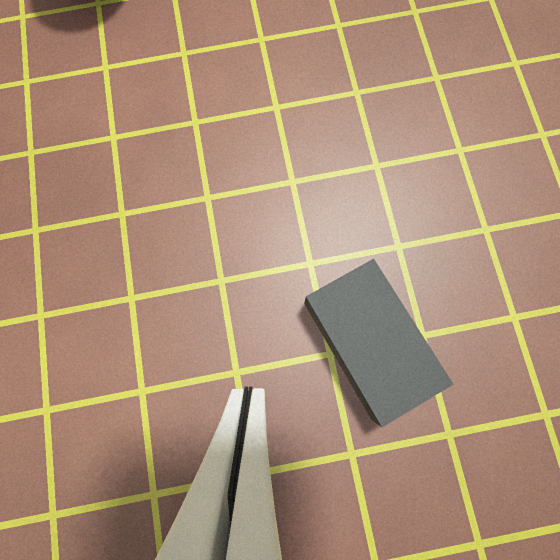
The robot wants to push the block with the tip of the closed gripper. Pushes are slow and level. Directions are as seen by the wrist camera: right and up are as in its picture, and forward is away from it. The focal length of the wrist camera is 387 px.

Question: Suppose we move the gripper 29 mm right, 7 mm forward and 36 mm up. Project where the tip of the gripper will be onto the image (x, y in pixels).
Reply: (358, 268)

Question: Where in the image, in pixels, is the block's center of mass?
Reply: (372, 340)

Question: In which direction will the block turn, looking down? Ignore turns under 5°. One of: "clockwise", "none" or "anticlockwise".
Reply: clockwise

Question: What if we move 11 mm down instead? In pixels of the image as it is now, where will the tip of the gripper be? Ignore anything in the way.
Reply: (249, 453)

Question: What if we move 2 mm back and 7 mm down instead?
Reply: (249, 440)
